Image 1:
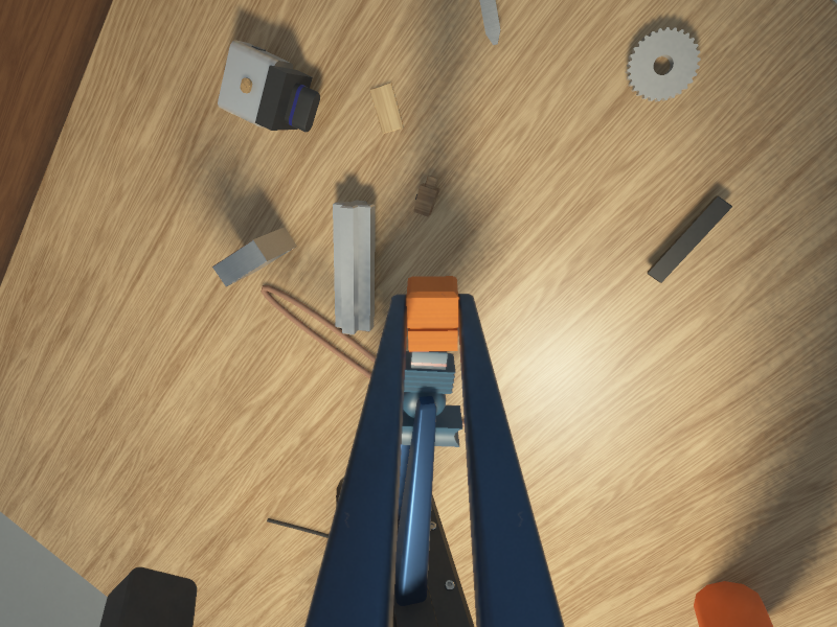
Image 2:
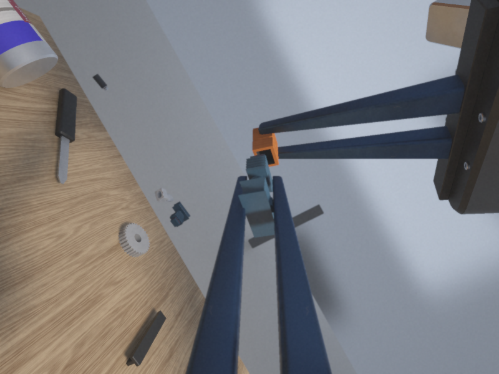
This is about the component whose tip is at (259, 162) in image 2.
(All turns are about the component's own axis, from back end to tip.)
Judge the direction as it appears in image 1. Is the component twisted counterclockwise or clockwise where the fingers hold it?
clockwise
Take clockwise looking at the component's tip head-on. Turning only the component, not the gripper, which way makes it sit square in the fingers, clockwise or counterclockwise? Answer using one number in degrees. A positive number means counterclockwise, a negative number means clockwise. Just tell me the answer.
13
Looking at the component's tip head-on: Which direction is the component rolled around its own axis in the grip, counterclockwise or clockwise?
clockwise
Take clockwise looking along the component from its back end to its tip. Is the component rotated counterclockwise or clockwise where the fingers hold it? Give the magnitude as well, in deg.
counterclockwise, 13°
